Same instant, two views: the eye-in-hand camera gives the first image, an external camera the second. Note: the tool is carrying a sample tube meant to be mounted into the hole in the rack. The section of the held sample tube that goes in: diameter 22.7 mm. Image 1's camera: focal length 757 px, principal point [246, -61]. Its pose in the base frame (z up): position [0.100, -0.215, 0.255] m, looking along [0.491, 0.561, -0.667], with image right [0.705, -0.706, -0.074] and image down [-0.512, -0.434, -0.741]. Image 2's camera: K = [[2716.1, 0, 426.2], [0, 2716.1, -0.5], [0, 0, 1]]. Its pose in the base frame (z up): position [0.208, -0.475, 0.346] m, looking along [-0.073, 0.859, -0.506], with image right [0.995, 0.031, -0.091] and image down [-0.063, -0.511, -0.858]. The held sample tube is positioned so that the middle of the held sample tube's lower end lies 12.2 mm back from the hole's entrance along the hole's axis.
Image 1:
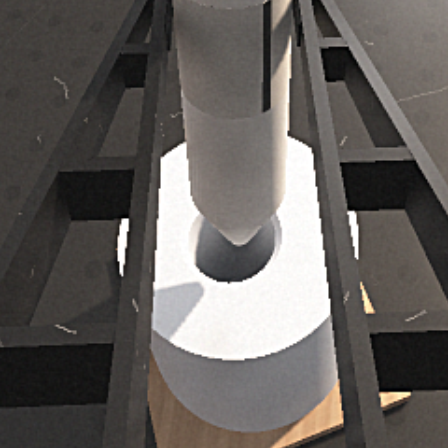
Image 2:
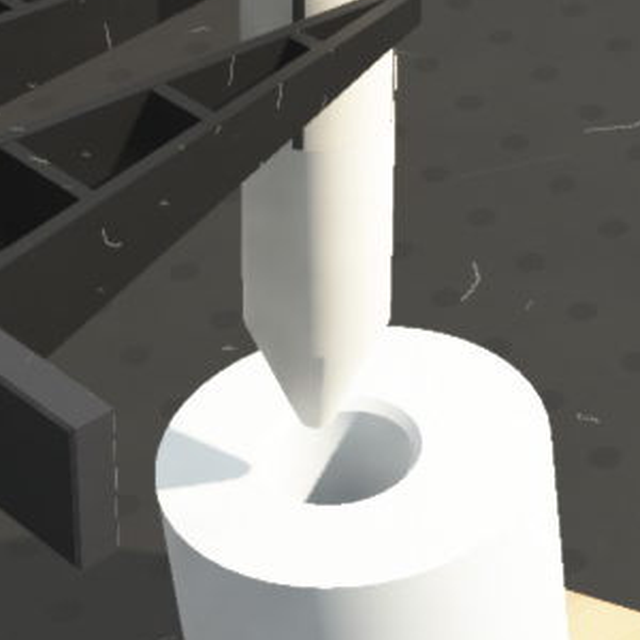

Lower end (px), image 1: [239, 235]
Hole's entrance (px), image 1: [231, 235]
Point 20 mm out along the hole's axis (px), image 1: [224, 197]
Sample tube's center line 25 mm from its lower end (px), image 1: [237, 172]
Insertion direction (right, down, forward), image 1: [0.07, 0.74, 0.67]
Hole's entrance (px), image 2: [338, 449]
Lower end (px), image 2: [315, 417]
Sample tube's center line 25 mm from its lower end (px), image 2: [316, 287]
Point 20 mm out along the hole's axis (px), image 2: [325, 351]
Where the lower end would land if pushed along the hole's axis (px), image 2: [324, 476]
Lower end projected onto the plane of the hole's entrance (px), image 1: [243, 257]
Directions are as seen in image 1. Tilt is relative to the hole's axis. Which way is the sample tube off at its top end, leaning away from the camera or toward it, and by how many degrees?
Away from the camera, 5°
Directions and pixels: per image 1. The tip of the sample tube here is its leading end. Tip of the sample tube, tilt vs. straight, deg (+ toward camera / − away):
5°
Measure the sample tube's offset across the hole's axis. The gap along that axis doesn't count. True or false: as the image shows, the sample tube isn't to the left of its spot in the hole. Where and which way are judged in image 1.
True
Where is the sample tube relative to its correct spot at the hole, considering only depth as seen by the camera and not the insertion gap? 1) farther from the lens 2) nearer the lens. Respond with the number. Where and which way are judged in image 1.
2
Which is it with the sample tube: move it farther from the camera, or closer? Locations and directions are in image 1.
Move it farther from the camera, 7 mm.
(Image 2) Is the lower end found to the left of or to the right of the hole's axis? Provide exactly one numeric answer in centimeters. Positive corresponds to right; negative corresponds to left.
-0.3
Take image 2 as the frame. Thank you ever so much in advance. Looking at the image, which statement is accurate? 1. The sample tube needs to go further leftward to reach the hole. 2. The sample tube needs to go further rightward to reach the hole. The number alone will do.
2
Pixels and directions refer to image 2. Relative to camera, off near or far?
Near
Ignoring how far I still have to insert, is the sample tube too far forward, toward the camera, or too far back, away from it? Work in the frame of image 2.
It's too far forward.
